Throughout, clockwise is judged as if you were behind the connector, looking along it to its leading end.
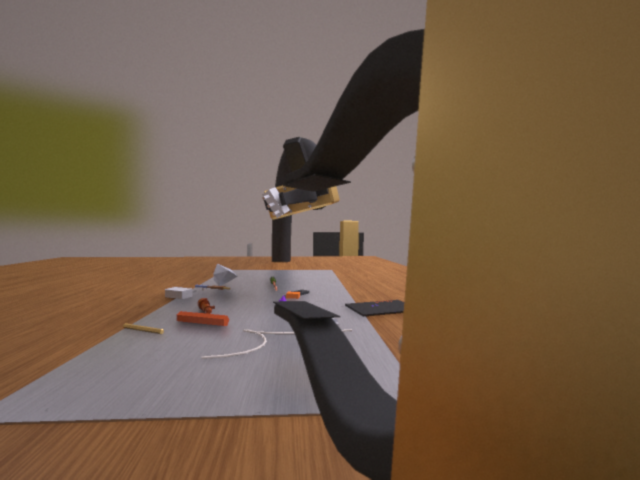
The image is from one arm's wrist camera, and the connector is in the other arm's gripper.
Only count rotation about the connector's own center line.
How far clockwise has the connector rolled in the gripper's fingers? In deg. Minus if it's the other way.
+17
